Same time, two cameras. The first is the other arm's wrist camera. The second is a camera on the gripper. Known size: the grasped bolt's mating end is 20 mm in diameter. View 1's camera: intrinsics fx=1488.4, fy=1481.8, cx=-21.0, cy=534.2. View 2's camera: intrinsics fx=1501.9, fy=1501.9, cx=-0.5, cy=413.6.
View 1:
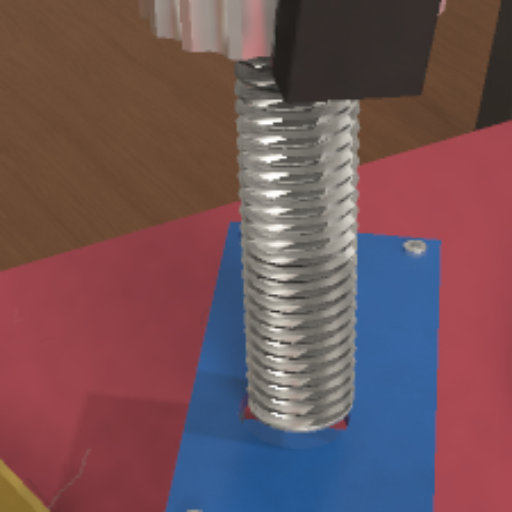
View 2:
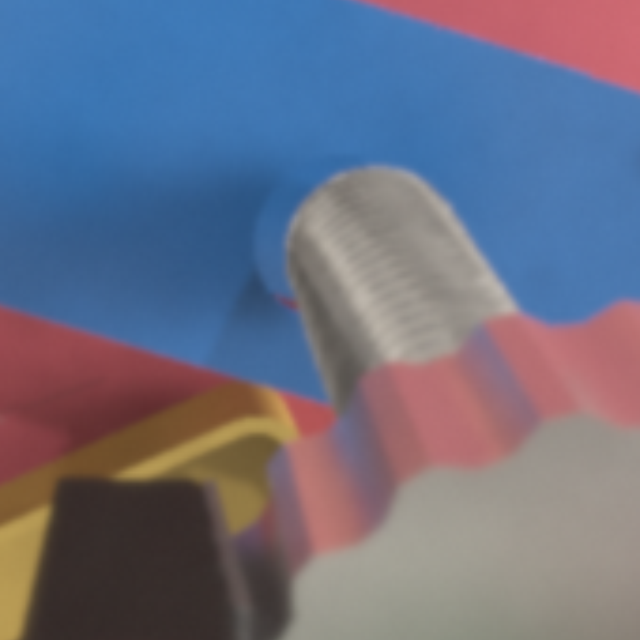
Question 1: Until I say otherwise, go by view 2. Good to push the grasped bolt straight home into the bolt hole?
Not yet. Swing the grasped bolt's rear end 6.4° up in the image, pivoting on its leading end. Shift the grasped bolt 2.2 mm left and 0.5 mm down in the image. Then push it straight in.
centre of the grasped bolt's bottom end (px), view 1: (301, 402)
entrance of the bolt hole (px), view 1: (293, 413)
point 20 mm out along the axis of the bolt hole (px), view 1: (304, 327)
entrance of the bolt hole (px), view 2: (342, 241)
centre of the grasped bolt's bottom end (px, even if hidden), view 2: (368, 245)
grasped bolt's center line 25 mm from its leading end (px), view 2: (408, 325)
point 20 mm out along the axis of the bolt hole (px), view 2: (375, 281)
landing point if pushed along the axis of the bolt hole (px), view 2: (361, 237)
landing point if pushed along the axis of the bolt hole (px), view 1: (298, 420)
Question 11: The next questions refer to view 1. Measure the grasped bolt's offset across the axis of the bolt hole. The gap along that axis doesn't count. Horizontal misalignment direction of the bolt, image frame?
right
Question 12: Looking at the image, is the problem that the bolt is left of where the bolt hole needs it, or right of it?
It's right of it.
